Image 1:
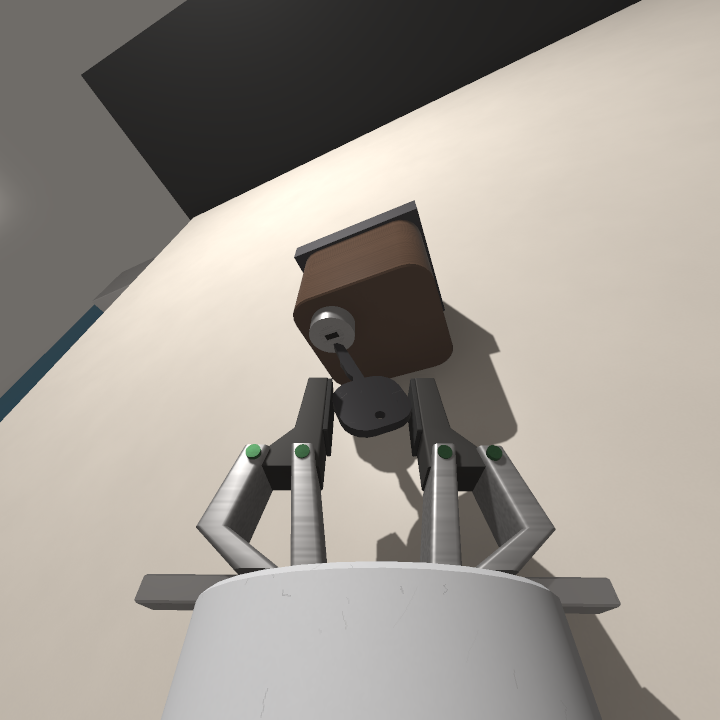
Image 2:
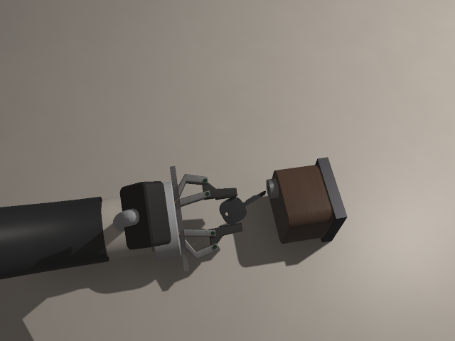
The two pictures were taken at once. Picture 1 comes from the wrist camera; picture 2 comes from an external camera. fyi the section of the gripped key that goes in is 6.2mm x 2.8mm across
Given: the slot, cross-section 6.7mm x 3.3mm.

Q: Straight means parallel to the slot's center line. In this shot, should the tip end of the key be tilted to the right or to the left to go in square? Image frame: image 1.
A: It should be tilted to the right.
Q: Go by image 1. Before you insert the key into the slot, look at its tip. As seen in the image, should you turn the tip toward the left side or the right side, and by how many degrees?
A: The right side, 20 degrees
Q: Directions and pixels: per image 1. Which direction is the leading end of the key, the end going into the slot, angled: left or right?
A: left
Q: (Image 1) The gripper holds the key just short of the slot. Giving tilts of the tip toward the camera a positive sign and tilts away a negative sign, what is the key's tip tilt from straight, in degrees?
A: -12°
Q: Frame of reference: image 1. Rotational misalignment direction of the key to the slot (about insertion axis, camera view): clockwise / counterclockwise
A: clockwise
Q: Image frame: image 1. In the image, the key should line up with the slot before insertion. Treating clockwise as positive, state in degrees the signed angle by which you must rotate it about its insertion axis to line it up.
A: -22°
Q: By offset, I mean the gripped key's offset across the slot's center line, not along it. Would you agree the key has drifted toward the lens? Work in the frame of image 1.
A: No
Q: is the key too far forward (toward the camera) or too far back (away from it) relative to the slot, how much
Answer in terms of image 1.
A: too far back, 3.2 mm
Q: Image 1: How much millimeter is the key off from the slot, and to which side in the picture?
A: 2.2 mm to the right
